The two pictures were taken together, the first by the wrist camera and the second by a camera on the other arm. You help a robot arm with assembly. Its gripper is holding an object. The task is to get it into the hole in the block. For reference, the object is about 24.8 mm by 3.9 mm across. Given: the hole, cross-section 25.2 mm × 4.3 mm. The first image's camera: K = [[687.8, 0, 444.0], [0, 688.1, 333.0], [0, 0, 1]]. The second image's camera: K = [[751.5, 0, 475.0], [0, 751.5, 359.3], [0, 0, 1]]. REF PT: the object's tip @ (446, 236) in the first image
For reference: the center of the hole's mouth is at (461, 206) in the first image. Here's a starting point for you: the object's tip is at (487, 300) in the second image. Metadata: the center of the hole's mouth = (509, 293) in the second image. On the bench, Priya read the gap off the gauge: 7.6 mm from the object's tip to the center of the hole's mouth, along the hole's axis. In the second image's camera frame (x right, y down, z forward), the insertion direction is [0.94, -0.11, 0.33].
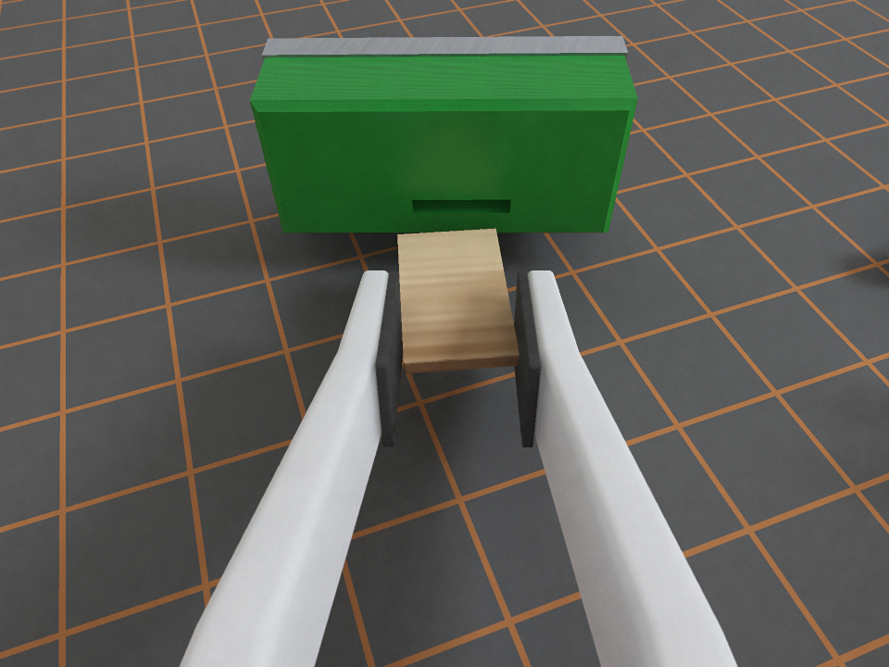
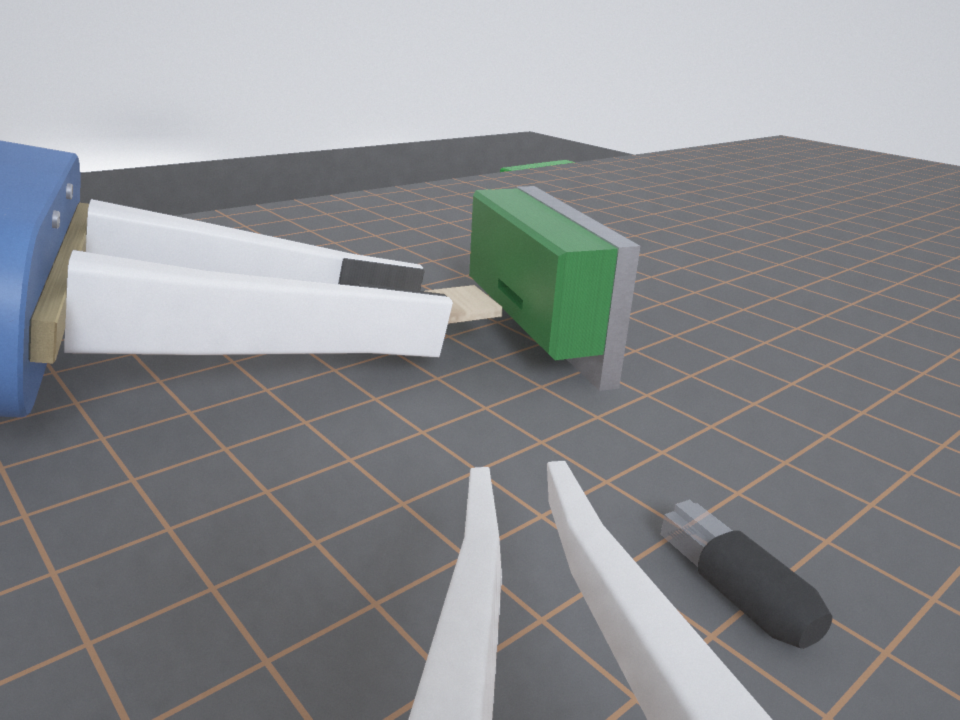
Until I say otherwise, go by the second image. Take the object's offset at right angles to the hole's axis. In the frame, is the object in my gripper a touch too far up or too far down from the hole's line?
down
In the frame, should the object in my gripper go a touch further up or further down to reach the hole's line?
up
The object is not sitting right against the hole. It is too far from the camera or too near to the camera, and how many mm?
Too far from the camera, by 4.8 mm.
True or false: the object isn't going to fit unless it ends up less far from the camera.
True
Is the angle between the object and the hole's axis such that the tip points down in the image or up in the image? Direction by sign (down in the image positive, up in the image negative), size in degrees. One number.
-2
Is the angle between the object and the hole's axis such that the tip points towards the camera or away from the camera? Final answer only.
Away
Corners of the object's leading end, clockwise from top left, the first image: (397, 234), (495, 227), (495, 239), (398, 245)
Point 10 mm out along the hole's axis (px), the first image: (461, 232)
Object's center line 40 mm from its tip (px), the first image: (461, 360)
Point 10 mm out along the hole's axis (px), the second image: (486, 295)
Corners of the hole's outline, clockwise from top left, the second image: (498, 277), (522, 300), (522, 310), (497, 287)
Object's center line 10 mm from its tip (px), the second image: (464, 303)
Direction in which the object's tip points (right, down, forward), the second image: [0.90, -0.14, 0.40]
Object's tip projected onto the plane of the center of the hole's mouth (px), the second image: (505, 298)
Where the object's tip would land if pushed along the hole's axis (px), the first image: (447, 217)
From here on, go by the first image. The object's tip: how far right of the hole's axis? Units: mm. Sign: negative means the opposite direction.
-3.7
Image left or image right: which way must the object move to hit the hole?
Image right
